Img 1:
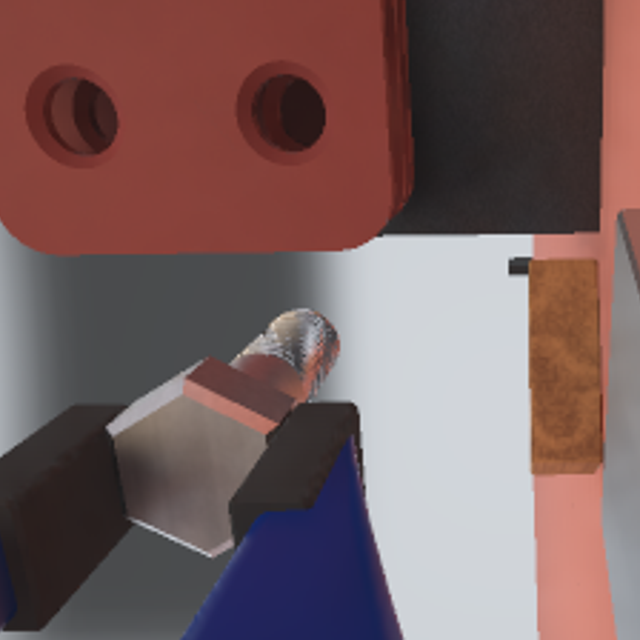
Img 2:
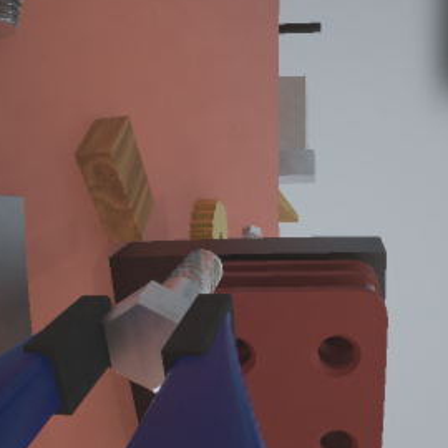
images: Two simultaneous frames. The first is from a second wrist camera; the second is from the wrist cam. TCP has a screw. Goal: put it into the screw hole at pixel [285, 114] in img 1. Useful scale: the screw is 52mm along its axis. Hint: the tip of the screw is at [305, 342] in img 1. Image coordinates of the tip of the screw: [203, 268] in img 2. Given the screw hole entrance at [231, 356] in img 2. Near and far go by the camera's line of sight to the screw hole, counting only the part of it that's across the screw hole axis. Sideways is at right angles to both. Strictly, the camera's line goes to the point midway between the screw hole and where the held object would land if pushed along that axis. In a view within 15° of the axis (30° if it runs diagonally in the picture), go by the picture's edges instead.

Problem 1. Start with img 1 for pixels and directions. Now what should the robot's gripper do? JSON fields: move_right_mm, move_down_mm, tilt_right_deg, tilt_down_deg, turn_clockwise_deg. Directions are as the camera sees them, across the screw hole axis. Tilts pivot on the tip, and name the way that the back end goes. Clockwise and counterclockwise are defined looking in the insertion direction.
{"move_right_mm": -3.6, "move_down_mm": -35.1, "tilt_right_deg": 0, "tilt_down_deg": 0, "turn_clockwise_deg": 0}
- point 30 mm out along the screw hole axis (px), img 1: [230, 120]
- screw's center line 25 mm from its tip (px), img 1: [263, 393]
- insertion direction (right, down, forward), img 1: [0.01, -0.35, 0.94]
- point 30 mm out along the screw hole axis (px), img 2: [214, 403]
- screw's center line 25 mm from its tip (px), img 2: [180, 299]
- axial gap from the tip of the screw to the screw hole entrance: 14.2 mm
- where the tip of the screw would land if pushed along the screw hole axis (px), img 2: [213, 255]
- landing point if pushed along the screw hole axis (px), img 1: [322, 321]
